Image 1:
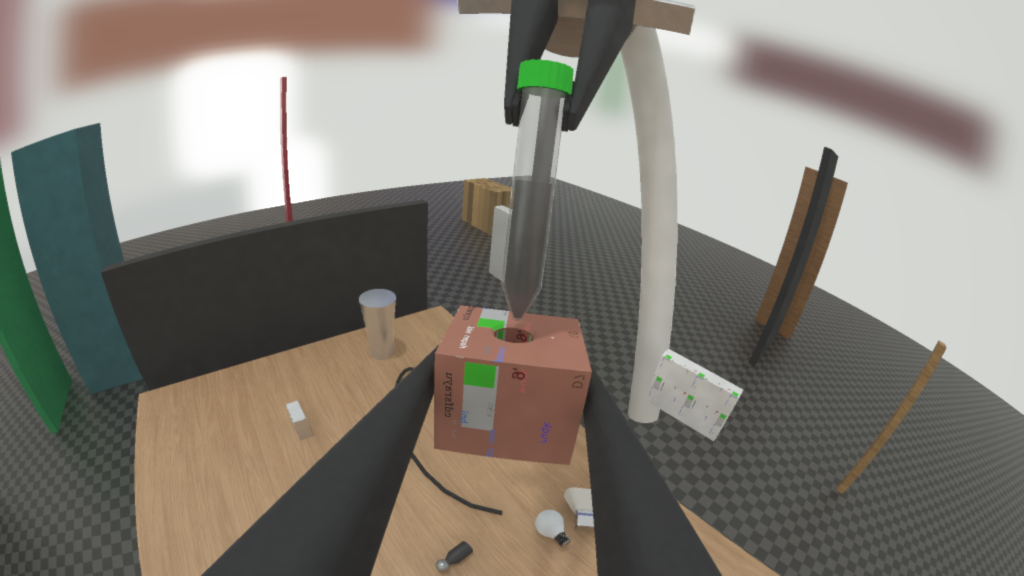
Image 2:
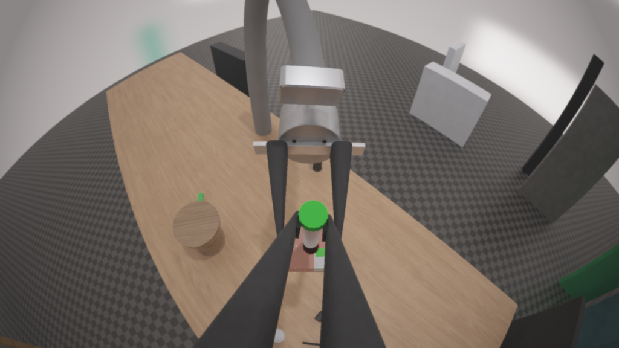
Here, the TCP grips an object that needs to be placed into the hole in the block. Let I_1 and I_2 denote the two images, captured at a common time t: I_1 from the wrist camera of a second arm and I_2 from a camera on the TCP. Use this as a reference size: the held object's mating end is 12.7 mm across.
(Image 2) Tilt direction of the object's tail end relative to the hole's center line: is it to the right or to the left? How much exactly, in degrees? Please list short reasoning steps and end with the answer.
Leading end at (310, 243)
50 mm back along its center line: (311, 227)
If it were straight, that would be at (312, 228)
The difference has a component of 0.5 px to the left
At about 1.55 px/mm, that's 0.5 / 1.55 = 0.3 mm
Its tail end leans asin(0.3 / 50) = 0° that way
=> 0°
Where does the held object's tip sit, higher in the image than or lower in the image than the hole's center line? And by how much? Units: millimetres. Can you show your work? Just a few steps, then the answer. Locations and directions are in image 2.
Leading end at (310, 243), hole at (310, 246)
Gap along the axis ≈ 5.6 mm
Pushed straight in, it lands at (310, 244)
Its miss has a component of 1.8 px toward the top of the picture
Scale that way ≈ 1.12 px/mm
Offset = 1.8 / 1.12 = 1.6 mm
=> Higher, 1.6 mm
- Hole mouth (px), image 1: (514, 332)
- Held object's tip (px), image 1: (517, 319)
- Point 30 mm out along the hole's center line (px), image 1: (524, 243)
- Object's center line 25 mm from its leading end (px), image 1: (526, 242)
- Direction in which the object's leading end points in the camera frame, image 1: [-0.11, 0.95, 0.30]
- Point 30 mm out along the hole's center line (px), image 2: (311, 238)
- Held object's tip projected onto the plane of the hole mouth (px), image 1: (515, 334)
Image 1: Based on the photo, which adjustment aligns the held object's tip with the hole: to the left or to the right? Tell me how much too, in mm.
Left, 0.5 mm
